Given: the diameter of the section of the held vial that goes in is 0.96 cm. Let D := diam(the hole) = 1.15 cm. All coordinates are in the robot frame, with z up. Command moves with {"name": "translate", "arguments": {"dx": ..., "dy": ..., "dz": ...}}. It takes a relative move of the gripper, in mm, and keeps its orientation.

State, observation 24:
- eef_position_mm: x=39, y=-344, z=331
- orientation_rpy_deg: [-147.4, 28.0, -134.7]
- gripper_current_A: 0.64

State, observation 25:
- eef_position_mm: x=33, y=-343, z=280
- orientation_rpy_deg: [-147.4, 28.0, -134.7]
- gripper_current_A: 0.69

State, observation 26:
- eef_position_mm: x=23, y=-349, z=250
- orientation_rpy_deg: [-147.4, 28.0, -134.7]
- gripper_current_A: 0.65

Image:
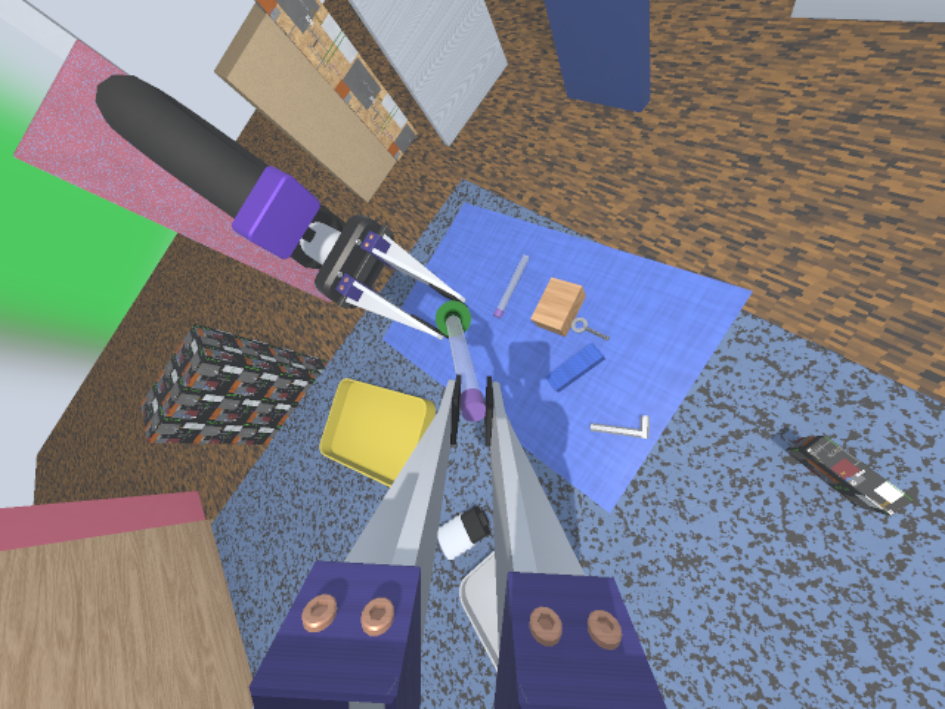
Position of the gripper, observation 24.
x=39, y=-344, z=331
